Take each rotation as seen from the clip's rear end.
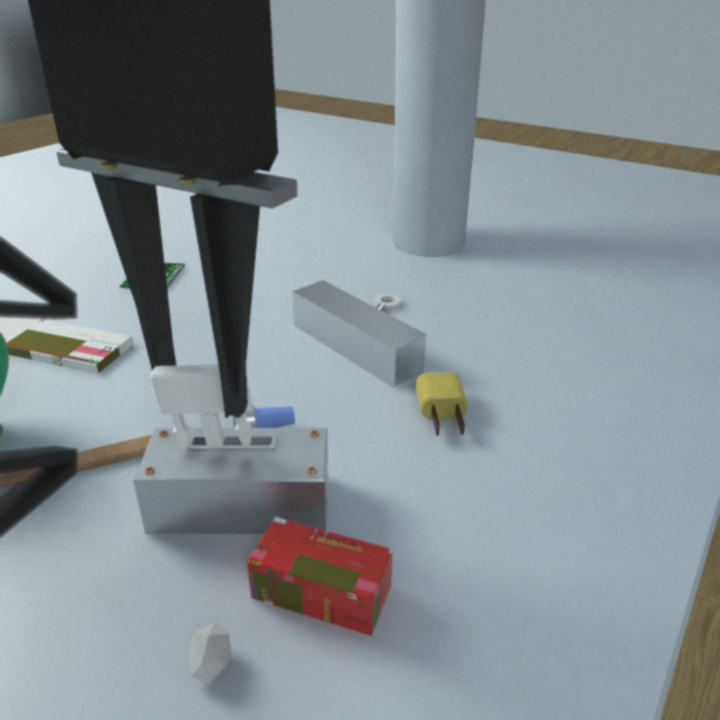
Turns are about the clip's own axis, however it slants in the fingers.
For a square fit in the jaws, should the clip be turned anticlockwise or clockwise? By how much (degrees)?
28 degrees clockwise
